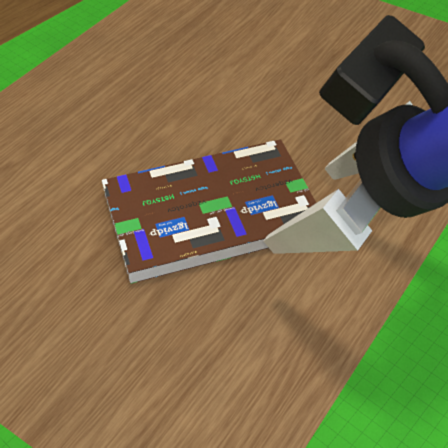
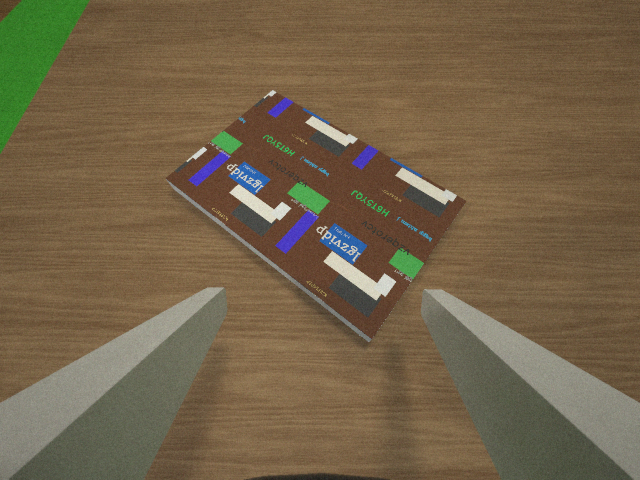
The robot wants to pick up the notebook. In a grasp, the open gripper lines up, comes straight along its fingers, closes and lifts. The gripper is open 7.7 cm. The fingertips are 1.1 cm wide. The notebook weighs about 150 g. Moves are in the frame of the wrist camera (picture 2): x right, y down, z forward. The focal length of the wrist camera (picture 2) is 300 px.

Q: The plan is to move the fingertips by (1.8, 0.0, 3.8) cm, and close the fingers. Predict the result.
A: It slips out as the fingers close.
